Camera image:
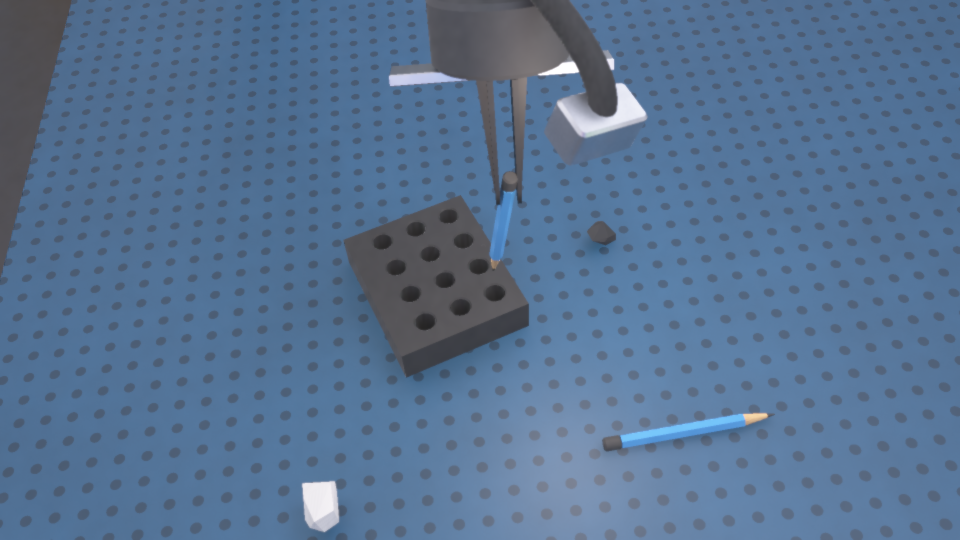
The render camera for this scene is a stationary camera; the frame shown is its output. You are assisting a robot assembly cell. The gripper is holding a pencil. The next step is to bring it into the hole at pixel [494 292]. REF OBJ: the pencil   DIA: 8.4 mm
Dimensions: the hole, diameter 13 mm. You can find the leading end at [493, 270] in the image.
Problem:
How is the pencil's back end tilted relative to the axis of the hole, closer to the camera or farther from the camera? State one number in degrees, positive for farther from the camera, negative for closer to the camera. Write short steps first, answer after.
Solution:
If it were straight, the pencil would be seen about 38° from end-on
It's seen about 30° from end-on
Its back end leans 38 - 30 = 8° closer to the camera, so its leading end points farther from the camera
Final answer: -8

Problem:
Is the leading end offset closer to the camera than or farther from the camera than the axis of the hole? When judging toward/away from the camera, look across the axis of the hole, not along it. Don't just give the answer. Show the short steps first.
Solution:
Leading end at [493, 270], hole at [494, 292]
Gap along the axis ≈ 11.2 mm
Pushed straight in, it lands at [493, 281]
Its miss has a component of 11.1 px farther from the camera
Scale that way ≈ 1.25 px/mm
Offset = 11.1 / 1.25 = 8.9 mm
Final answer: Farther

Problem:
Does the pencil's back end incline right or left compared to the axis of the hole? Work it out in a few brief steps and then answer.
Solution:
Leading end at [493, 270]
50 mm back along its center line: [500, 229]
If it were straight, that would be at [489, 219]
The difference has a component of 10.1 px right
At about 1.69 px/mm, that's 10.1 / 1.69 = 6.0 mm
Its back end leans asin(6.0 / 50) = 7° that way, so its leading end points left
Final answer: Right

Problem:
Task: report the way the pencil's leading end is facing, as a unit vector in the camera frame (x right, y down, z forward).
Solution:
[-0.08, 0.49, 0.87]
